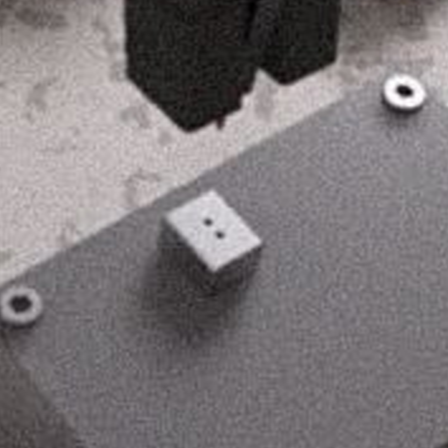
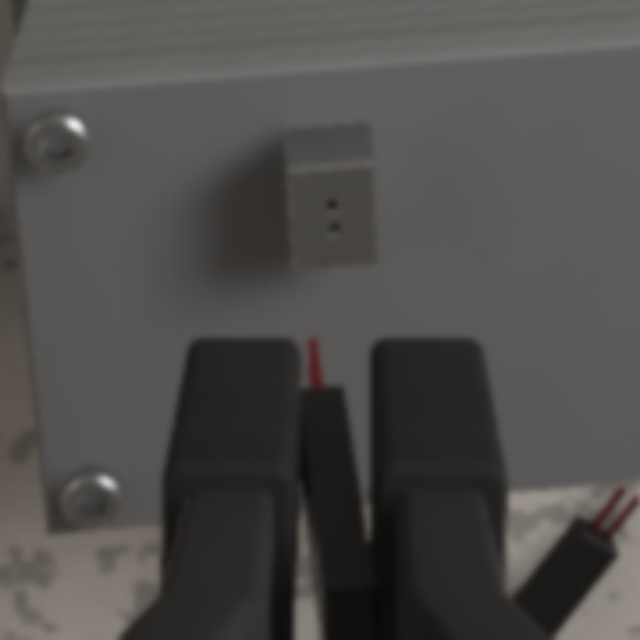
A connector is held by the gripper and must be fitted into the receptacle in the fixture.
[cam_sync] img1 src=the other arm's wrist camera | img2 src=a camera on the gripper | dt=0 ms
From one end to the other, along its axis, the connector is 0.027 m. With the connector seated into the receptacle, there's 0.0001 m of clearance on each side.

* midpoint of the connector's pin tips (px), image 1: [213, 121]
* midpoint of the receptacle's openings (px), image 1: [214, 228]
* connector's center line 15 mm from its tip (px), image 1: [238, 40]
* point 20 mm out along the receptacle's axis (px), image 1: [237, 136]
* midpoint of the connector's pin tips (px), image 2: [312, 356]
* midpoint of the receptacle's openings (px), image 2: [333, 218]
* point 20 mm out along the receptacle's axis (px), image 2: [343, 358]
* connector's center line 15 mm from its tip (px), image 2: [331, 494]
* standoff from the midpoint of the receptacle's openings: 22 mm
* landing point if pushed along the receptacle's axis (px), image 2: [305, 198]
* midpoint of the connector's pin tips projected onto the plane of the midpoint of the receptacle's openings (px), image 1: [188, 225]

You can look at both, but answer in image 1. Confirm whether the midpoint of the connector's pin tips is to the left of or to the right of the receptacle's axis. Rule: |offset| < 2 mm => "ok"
left

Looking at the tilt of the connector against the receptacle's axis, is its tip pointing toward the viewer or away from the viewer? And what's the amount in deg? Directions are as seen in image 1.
3° toward

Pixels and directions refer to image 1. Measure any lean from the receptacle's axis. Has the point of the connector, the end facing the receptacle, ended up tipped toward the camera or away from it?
Toward the camera
